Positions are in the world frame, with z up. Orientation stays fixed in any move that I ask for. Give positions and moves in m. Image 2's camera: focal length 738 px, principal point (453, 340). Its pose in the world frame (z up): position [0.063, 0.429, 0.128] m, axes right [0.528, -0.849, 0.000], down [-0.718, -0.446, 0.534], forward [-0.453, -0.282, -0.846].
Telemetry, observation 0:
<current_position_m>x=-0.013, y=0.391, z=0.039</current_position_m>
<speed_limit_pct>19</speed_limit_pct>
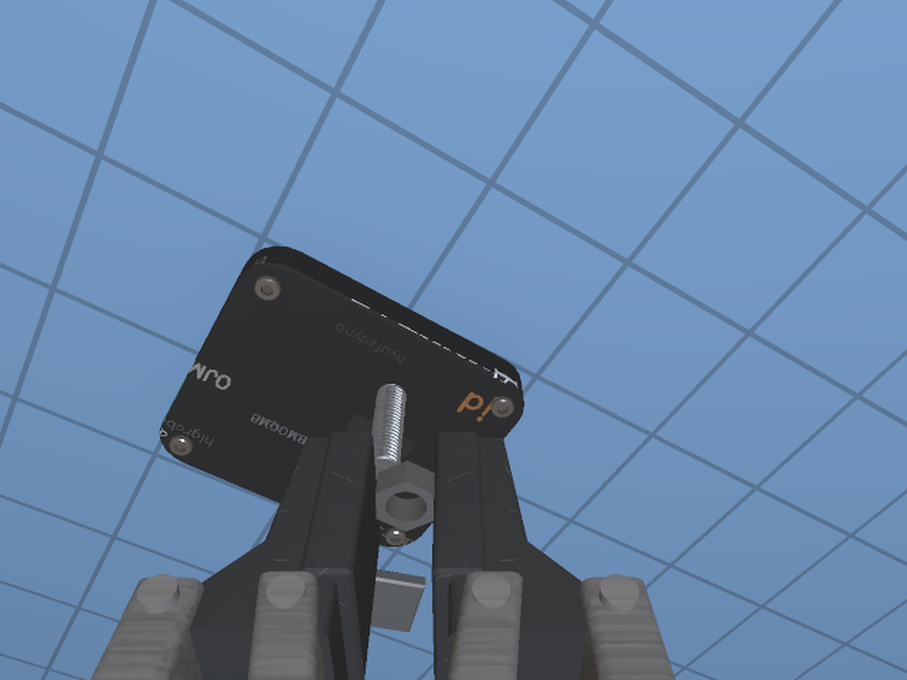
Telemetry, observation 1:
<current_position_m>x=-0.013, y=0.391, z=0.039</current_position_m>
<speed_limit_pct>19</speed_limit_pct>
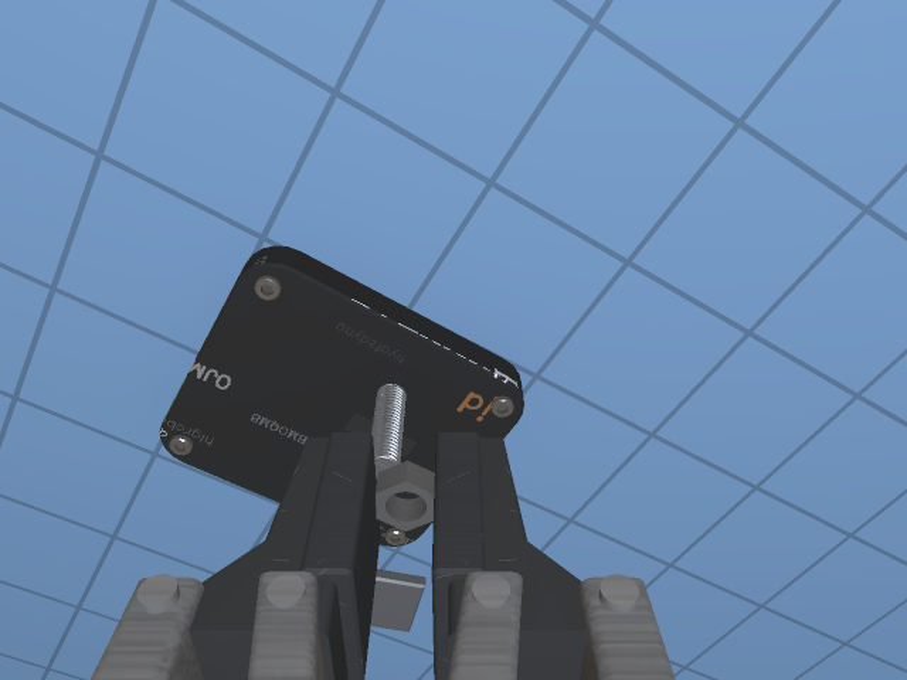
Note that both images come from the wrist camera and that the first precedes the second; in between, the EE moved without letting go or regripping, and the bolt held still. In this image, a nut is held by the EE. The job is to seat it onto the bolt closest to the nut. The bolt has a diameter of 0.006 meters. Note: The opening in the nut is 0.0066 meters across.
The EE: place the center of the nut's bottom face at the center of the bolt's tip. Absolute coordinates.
x=-0.018, y=0.394, z=0.032
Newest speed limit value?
19%
